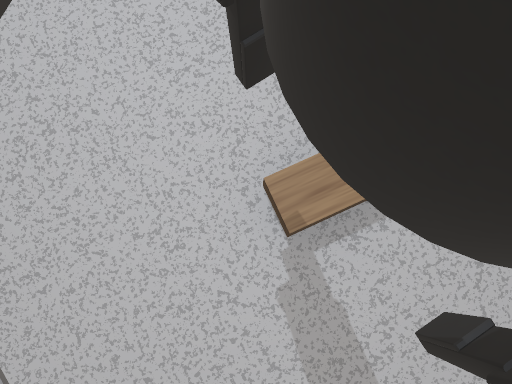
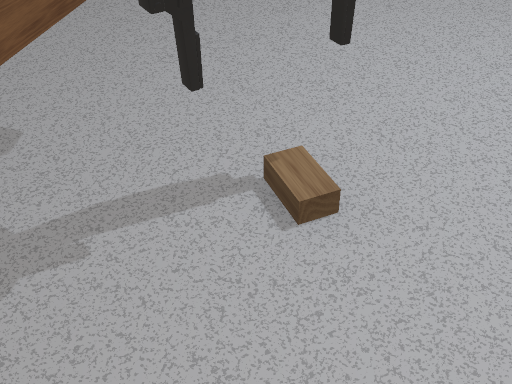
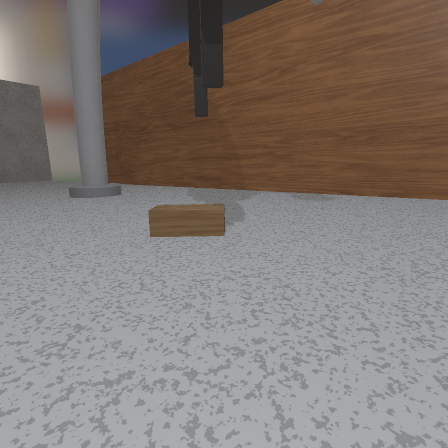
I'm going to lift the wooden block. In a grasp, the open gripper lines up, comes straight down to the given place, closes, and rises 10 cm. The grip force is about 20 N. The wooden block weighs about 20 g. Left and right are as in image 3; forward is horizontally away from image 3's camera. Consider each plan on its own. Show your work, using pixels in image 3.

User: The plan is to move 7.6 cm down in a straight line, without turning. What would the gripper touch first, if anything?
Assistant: Path of the gripper's tip: (205, 104) to (208, 201)
Height above the table: 9.8 cm to 2.2 cm
Nothing is in the way.
Answer: Nothing

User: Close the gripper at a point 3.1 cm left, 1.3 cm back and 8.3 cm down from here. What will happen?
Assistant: Open fingertips: (172, 205) and (166, 226)
Their height above the table: 1.5 cm
Way in: clear.
The fingers overlap it by 0.5 cm from their tips.
Width at the pads: 3.2 cm
Once gripped, the pads press on it about 10° from head-on.
Weight: about 20 g
Center of mass: (189, 219), 1.5 cm horizontally from the middle of where it's gripped
The pads can hold that.
Answer: It's held firmly, and lifts cleanly.

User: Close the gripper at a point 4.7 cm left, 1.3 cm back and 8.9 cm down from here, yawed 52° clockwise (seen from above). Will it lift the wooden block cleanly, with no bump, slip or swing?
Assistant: Open fingertips: (85, 232) and (196, 213)
Their height above the table: 0.8 cm
Way in: clear.
The fingers overlap it by 1.2 cm from their tips.
They meet a corner or a slope.
That's too steep for friction to hold.
Answer: No

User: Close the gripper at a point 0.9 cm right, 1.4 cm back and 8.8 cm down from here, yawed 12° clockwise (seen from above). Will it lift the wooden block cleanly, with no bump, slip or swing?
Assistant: Open fingertips: (213, 233) and (223, 209)
Their height above the table: 1.0 cm
Way in: clear.
The fingers overlap it by 1.1 cm from their tips.
Width at the pads: 3.0 cm
Once gripped, the pads press on it head-on.
Weight: about 20 g
Center of mass: (189, 219), 2.5 cm horizontally from the middle of where it's gripped
The pads can hold that.
Answer: Yes.
